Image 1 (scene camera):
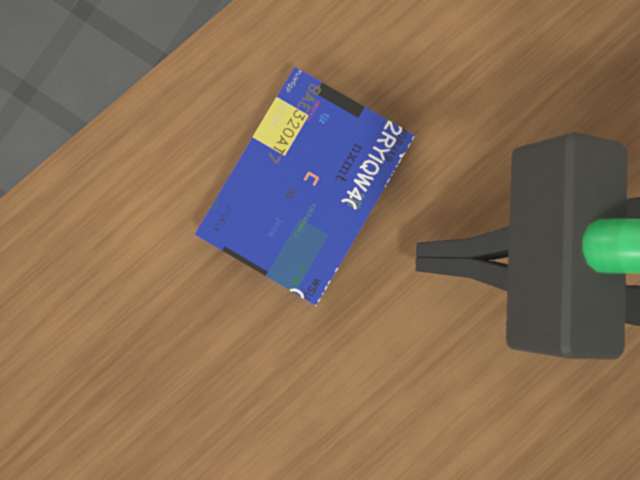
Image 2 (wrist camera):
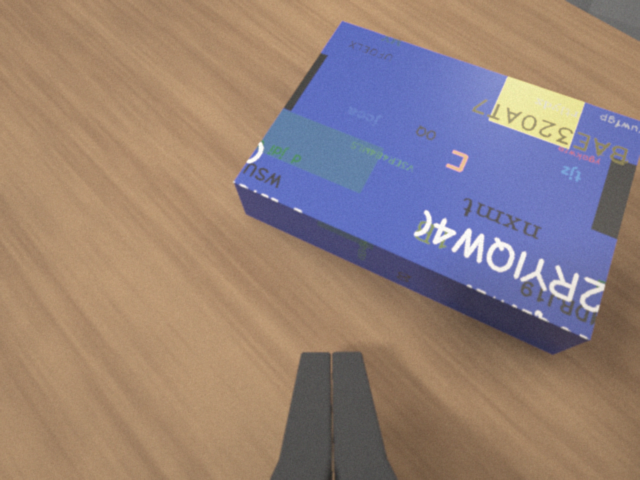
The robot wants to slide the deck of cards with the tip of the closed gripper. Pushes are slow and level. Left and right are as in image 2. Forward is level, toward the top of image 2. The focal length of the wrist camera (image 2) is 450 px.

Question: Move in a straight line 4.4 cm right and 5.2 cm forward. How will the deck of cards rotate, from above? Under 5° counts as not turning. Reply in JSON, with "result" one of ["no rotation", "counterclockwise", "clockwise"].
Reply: {"result": "counterclockwise"}

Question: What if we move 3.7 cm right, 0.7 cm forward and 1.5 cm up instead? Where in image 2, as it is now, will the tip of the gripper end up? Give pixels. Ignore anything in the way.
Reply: [516, 346]

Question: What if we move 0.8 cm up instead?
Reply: [331, 387]

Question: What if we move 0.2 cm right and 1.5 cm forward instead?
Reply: [338, 324]

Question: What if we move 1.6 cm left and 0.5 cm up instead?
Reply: [259, 389]
